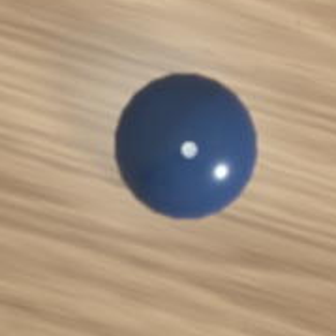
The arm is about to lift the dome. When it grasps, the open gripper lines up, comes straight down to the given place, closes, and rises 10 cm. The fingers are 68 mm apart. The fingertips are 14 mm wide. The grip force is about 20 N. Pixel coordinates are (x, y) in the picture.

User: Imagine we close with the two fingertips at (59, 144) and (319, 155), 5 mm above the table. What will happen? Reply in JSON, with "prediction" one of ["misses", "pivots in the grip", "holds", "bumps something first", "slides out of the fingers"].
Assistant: {"prediction": "holds"}
